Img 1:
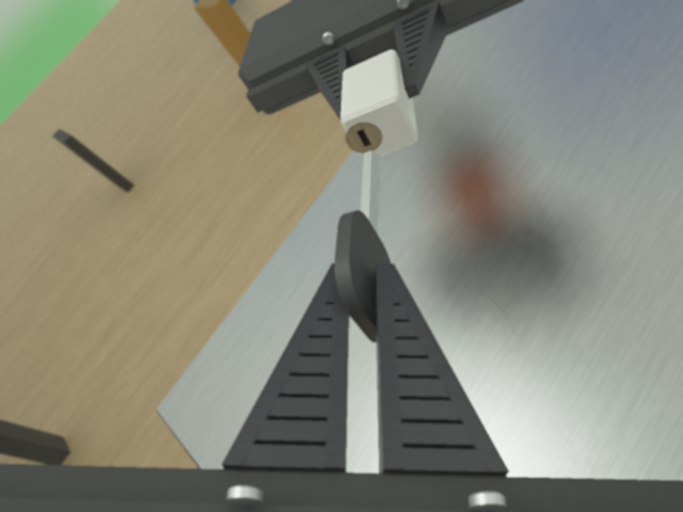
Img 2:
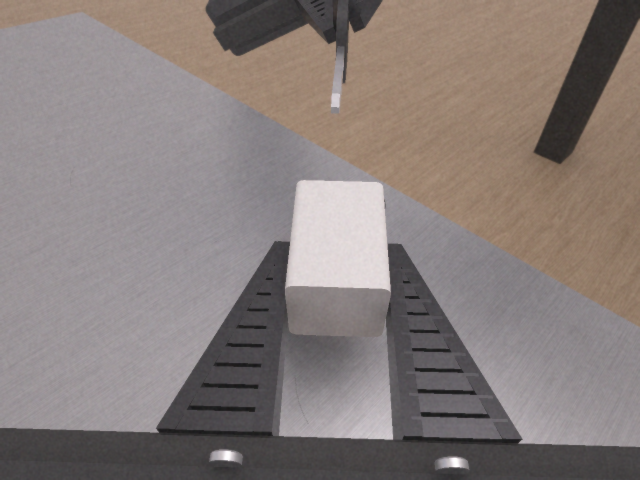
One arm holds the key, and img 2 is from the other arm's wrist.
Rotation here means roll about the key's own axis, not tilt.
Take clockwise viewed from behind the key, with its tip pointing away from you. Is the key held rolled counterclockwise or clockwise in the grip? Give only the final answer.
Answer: Counterclockwise

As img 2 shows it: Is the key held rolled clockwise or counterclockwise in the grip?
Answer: Clockwise

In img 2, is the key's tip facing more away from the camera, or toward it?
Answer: Toward

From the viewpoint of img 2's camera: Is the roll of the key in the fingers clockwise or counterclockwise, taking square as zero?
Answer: Clockwise

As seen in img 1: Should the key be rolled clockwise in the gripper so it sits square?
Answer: Yes
